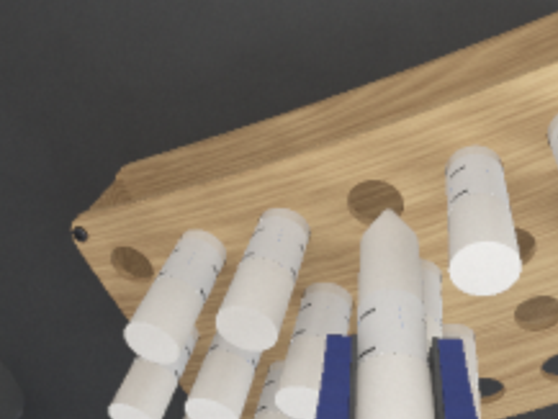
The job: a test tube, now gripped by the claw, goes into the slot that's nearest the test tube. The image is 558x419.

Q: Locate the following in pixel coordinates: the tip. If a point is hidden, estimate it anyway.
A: [388, 214]
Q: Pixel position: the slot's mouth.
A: [375, 203]
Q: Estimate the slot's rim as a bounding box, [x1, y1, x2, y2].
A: [347, 179, 403, 226]
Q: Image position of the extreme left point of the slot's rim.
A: [347, 199]
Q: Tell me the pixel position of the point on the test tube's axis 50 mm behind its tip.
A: [392, 348]
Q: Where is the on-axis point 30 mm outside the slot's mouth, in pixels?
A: [364, 270]
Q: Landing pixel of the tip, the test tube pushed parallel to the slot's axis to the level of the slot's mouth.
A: [388, 214]
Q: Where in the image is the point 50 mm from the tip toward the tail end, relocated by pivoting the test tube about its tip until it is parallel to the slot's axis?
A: [373, 341]
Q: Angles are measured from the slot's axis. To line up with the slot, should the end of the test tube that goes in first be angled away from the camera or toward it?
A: away
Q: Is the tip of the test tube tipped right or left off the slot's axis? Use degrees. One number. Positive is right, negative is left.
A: -5
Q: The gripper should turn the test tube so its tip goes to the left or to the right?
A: So the tip goes to the right.
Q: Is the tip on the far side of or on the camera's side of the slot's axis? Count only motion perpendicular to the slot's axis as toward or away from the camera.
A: Far side
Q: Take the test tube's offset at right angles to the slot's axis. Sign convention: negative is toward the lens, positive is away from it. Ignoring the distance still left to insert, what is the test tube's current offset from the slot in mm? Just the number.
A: 2.8
